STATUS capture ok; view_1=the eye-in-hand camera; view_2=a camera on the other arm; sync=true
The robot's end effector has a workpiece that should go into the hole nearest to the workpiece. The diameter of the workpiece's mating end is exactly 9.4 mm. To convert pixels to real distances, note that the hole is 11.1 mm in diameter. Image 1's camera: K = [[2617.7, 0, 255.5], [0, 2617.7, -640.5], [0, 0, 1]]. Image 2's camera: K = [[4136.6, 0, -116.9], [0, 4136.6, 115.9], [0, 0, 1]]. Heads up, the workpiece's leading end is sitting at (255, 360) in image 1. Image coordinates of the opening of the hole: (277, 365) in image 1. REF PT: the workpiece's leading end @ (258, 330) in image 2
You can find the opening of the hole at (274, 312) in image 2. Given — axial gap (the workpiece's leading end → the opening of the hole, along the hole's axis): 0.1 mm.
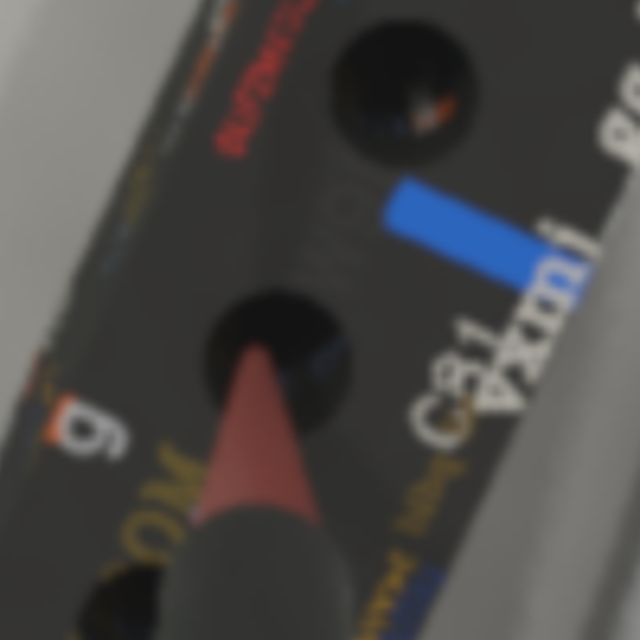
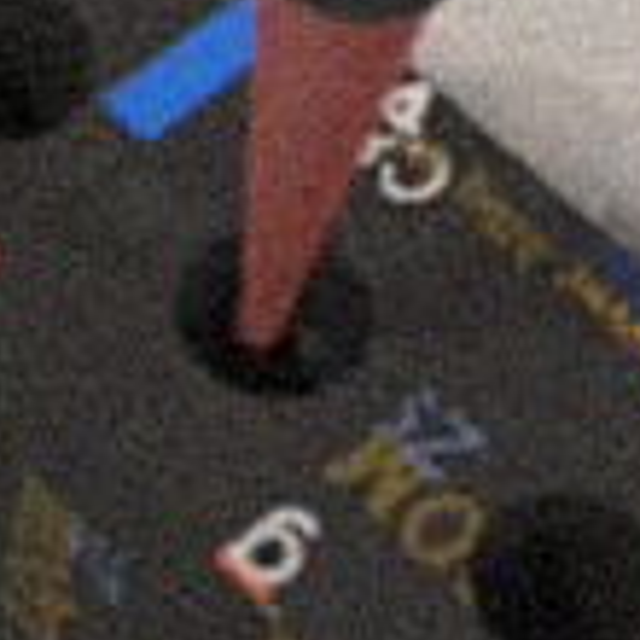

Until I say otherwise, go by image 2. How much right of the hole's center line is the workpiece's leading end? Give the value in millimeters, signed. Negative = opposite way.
-1
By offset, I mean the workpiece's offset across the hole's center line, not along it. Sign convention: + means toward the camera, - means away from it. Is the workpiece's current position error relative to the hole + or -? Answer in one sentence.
The error is +.
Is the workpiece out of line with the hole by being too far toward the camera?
Yes
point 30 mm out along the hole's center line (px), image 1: (281, 552)
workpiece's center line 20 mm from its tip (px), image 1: (255, 477)
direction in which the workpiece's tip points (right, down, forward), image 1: [0.00, 0.00, 1.00]
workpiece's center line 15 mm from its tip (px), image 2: (296, 178)
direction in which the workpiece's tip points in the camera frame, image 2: [-0.06, 0.56, 0.82]
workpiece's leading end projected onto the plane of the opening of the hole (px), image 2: (258, 332)
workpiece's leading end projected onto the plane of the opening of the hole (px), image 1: (255, 360)
